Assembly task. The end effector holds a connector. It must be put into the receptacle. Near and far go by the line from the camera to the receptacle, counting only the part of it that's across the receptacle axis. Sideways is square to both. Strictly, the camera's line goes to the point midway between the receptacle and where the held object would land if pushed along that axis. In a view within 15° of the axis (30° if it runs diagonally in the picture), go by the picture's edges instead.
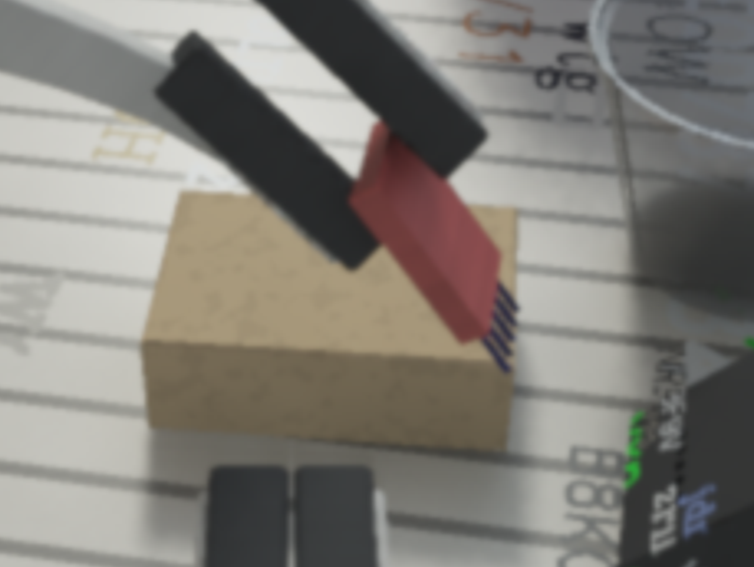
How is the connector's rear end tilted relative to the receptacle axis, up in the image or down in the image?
Up

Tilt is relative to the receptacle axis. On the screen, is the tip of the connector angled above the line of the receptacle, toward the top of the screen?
No

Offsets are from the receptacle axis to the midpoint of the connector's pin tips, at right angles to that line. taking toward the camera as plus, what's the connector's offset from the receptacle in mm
-1.6 mm

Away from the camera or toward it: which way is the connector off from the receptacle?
away

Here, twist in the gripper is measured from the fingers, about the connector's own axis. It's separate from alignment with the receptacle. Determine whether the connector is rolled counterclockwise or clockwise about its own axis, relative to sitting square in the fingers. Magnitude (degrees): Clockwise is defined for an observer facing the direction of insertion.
Clockwise, 25 degrees

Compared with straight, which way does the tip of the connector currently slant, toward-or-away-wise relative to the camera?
Away from the camera

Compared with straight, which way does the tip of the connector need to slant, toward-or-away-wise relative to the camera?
Toward the camera

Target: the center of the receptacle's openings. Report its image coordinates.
x=679, y=465

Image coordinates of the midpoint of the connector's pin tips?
x=512, y=339

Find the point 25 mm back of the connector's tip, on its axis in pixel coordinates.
x=388, y=174

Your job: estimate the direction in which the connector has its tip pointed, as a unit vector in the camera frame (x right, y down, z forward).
[0.58, 0.66, 0.49]

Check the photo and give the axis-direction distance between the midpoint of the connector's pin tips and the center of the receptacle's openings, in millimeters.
25.7 mm

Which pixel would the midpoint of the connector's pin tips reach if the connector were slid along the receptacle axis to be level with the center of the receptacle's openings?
x=658, y=475

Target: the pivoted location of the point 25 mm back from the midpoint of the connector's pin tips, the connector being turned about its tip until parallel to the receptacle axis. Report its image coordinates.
x=355, y=193
